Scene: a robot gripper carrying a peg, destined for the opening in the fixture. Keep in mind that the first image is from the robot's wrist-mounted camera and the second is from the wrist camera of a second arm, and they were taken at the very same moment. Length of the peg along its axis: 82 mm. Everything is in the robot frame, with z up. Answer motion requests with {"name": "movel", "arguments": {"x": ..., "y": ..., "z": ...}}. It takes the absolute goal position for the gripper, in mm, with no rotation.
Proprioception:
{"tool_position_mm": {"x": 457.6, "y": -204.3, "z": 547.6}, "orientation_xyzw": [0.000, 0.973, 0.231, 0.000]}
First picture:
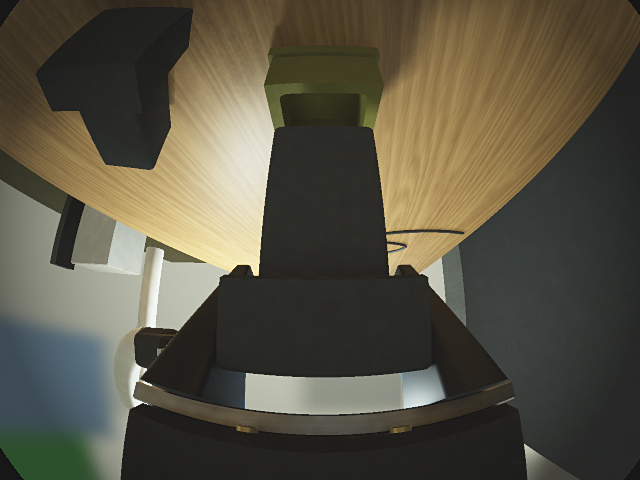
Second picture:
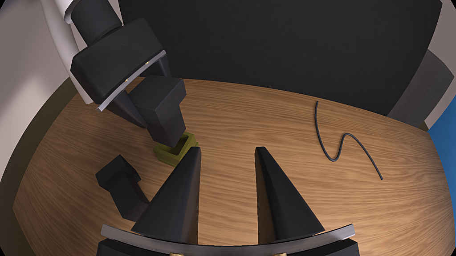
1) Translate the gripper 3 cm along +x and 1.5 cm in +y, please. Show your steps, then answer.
Now at {"x": 457.6, "y": -204.3, "z": 547.6}
Move by {"x": 30.0, "y": 15.0, "z": 0.0}
x: 457.6 + 30.0 = 487.6
y: -204.3 + 15.0 = -189.3
z: 547.6 + 0.0 = 547.6
Answer: {"name": "movel", "arguments": {"x": 487.6, "y": -189.3, "z": 547.6}}
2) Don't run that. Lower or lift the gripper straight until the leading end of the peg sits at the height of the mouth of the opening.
{"name": "movel", "arguments": {"x": 457.6, "y": -204.3, "z": 526.8}}
